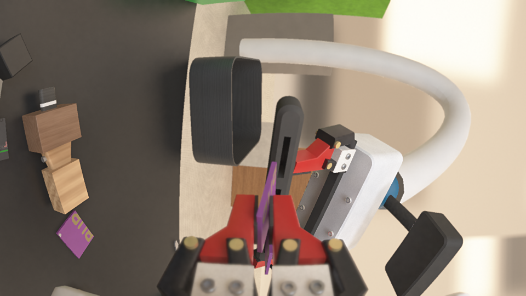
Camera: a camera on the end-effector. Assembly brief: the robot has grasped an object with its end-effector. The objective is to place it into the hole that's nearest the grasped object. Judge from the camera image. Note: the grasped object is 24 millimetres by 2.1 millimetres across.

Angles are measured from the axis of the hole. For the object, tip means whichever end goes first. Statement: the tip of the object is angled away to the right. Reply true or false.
true
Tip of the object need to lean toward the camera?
No
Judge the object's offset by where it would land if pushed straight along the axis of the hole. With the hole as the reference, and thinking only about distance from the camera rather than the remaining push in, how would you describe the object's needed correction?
Closer to the camera
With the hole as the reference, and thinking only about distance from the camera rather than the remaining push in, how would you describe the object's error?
Further from the camera than the target
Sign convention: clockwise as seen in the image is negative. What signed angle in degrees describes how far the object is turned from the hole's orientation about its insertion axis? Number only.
5
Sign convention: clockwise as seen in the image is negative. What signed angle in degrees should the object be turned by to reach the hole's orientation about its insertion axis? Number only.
-5
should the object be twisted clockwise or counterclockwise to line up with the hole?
clockwise
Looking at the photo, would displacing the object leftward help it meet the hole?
No
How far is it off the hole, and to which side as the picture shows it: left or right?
6 mm to the left
